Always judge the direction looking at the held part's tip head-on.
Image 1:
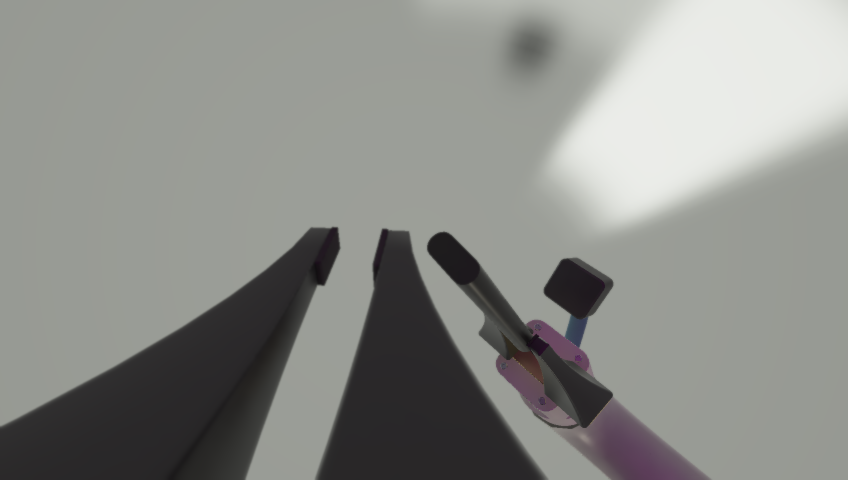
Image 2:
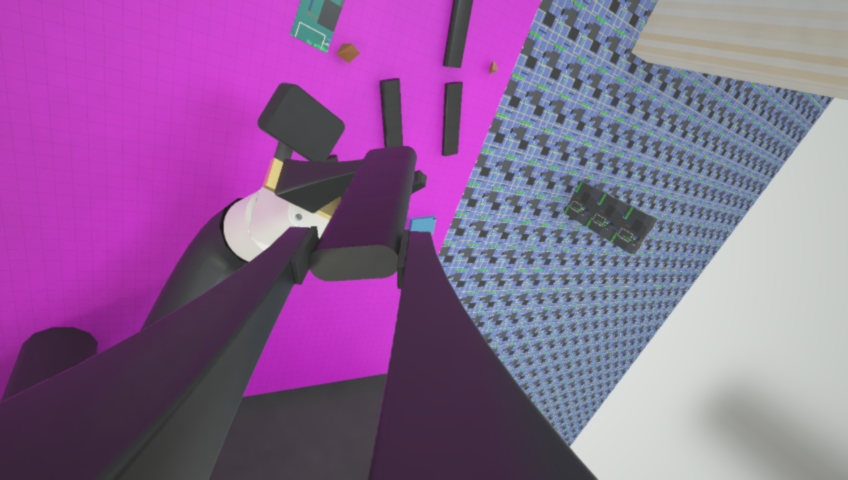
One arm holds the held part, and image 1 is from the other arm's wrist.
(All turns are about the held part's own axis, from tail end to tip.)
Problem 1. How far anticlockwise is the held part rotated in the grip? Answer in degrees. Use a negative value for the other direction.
-7.5
